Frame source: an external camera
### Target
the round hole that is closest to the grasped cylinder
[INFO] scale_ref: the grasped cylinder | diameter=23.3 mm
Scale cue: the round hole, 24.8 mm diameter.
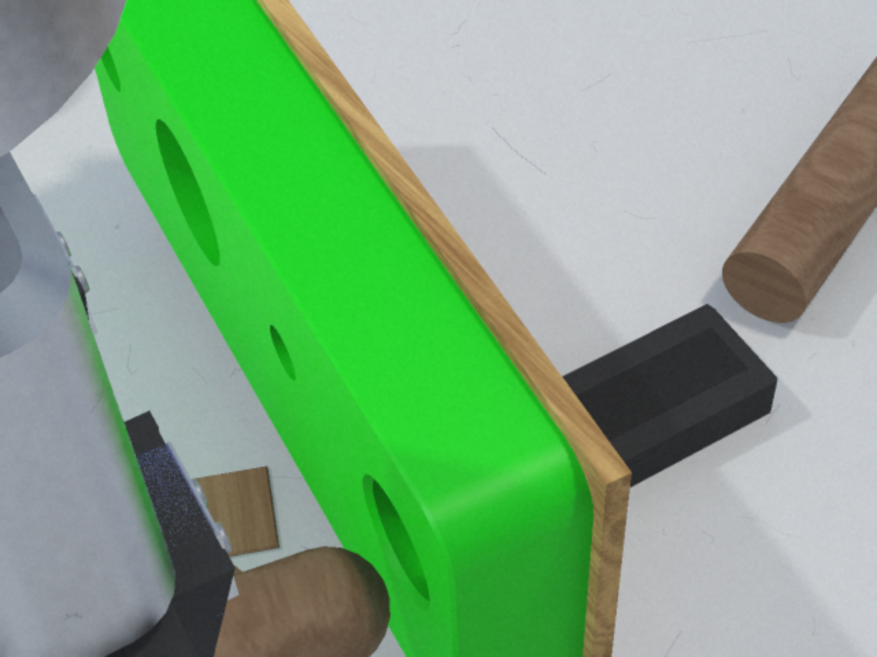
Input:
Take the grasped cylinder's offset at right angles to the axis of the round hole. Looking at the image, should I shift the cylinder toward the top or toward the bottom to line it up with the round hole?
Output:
Shift it toward the top of the image.

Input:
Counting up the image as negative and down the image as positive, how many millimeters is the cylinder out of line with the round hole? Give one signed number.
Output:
+7.1 mm

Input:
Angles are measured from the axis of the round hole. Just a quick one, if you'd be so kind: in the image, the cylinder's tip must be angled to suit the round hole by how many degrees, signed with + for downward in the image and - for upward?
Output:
-6°

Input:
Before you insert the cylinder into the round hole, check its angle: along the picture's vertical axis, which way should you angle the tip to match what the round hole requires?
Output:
Up

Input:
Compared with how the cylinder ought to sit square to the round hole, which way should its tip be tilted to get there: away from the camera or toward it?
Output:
Away from the camera
